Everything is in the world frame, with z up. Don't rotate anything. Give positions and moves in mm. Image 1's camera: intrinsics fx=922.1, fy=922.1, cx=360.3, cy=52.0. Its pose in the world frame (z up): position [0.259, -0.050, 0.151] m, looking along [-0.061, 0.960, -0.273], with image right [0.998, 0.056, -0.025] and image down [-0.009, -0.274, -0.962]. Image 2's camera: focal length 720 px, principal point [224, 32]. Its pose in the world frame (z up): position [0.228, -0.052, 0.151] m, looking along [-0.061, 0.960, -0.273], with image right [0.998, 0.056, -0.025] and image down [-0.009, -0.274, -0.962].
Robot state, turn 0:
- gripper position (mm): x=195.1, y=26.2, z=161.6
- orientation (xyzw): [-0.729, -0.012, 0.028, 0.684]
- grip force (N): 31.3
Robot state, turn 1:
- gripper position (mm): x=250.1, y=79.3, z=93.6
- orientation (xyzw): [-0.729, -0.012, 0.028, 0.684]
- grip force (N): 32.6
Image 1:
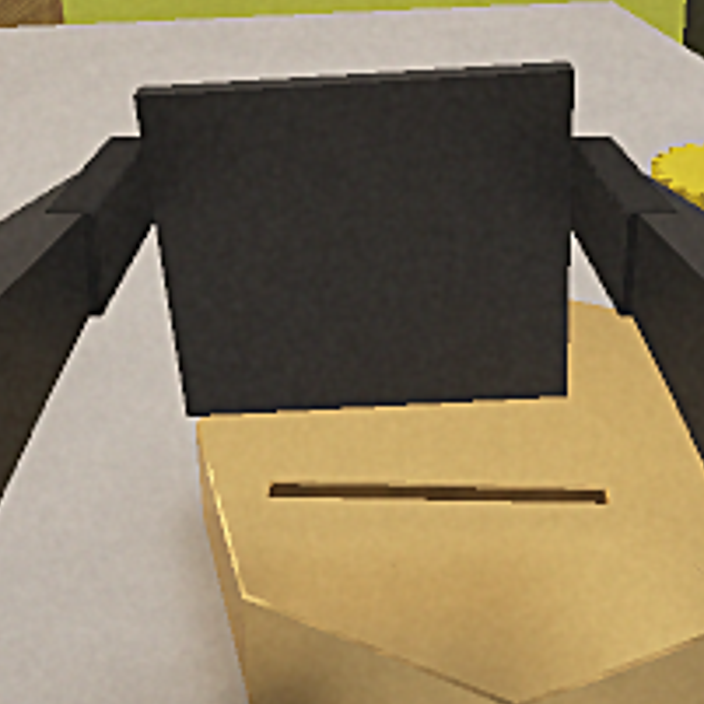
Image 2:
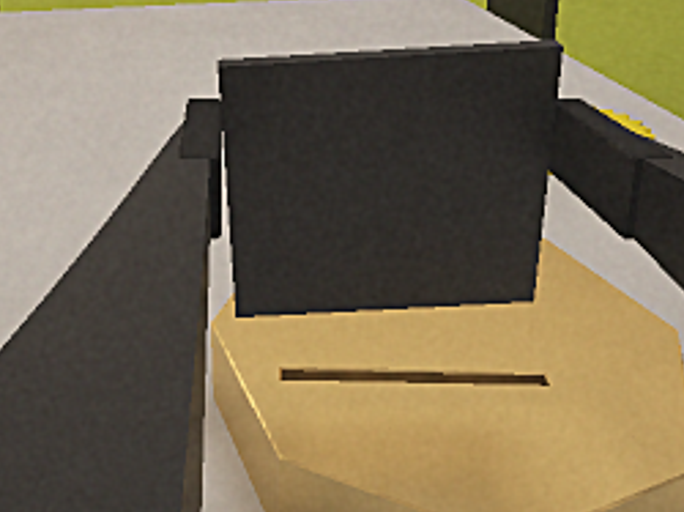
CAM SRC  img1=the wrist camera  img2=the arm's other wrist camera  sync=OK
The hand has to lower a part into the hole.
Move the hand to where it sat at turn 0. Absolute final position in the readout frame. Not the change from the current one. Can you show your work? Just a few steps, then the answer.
Now at x=250.1, y=79.3, z=93.6
Move by x=-55.0, y=-53.1, z=68.0
x: 250.1 - 55.0 = 195.1
y: 79.3 - 53.1 = 26.2
z: 93.6 + 68.0 = 161.6
So: x=195.1, y=26.2, z=161.6
